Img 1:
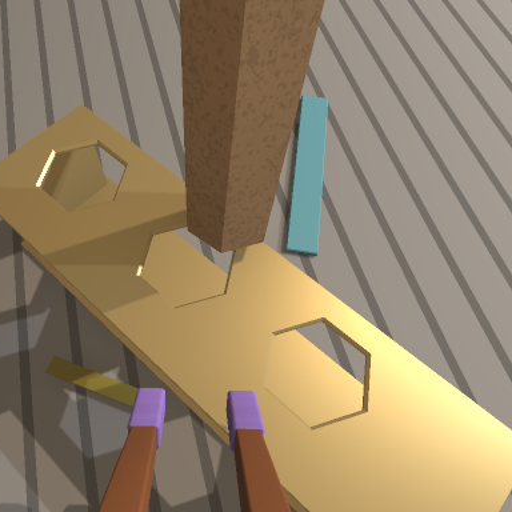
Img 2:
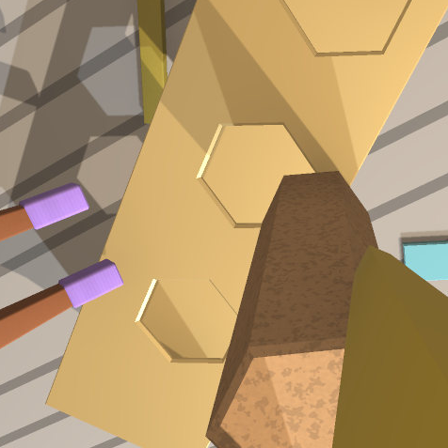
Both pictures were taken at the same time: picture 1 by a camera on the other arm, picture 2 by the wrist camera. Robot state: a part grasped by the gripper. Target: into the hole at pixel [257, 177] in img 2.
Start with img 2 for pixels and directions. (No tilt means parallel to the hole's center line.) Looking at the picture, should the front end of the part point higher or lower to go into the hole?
higher
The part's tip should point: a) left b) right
b
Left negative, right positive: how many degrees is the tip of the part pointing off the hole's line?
-9°
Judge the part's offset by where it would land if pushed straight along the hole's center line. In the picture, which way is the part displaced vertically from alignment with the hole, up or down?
Down
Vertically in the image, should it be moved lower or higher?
Higher
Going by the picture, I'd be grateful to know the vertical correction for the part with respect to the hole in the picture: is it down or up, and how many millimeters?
Up, 12 mm
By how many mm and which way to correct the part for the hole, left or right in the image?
19 mm left
